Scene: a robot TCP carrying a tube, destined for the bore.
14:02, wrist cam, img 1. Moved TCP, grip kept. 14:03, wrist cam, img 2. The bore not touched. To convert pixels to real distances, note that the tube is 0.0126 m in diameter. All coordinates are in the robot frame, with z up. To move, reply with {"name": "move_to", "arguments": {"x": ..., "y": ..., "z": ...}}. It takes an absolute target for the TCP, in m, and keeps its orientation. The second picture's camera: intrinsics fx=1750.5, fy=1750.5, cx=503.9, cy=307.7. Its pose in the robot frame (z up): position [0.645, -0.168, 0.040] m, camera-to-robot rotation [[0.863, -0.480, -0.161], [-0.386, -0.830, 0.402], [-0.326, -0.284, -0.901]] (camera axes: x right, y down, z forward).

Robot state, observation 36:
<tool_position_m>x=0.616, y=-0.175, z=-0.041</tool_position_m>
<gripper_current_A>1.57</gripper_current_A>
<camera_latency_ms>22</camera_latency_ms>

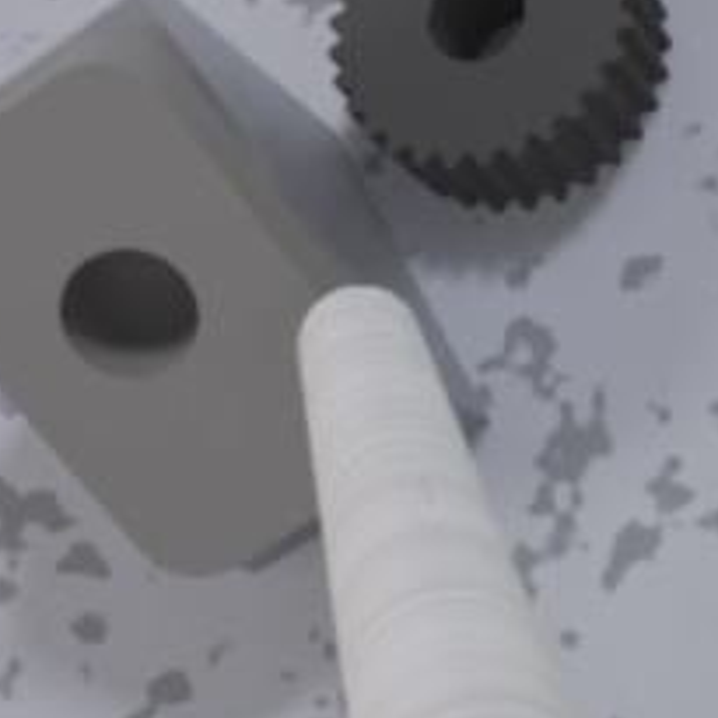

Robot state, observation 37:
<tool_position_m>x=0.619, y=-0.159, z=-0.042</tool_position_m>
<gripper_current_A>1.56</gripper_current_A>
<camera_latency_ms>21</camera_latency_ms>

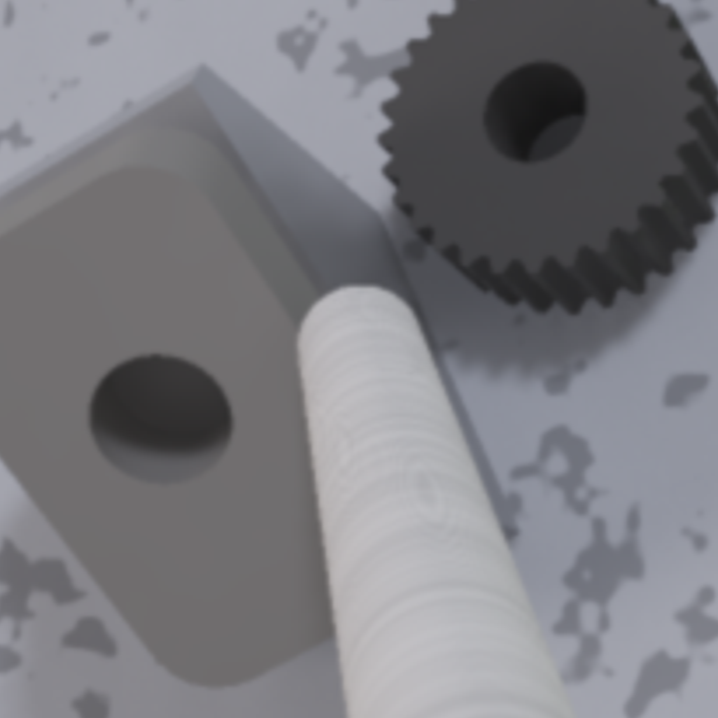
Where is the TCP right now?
x=0.619, y=-0.159, z=-0.042
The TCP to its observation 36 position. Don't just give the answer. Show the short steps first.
Now at x=0.619, y=-0.159, z=-0.042
Move by x=-0.003, y=-0.016, z=0.001
x: 0.619 - 0.003 = 0.616
y: -0.159 - 0.016 = -0.175
z: -0.042 + 0.001 = -0.041
Final answer: {"name": "move_to", "arguments": {"x": 0.616, "y": -0.175, "z": -0.041}}
